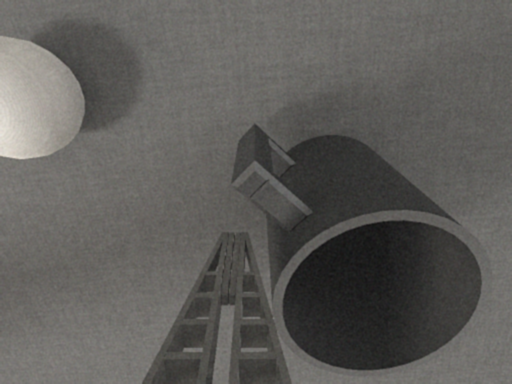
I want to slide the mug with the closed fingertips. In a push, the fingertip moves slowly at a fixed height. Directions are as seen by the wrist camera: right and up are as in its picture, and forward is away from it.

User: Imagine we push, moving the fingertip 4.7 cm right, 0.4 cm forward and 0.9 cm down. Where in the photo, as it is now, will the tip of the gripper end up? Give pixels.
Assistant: (350, 257)

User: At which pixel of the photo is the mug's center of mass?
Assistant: (334, 221)

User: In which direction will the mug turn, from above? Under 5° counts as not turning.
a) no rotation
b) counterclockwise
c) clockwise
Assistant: a

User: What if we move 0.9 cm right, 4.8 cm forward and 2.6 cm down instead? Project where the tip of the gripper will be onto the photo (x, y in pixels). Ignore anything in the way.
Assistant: (257, 272)

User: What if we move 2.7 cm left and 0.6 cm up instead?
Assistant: (167, 222)

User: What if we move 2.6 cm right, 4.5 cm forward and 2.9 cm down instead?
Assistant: (288, 279)

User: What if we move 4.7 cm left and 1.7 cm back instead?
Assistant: (94, 245)

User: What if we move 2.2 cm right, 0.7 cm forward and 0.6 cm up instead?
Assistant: (287, 220)

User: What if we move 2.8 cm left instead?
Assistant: (164, 237)
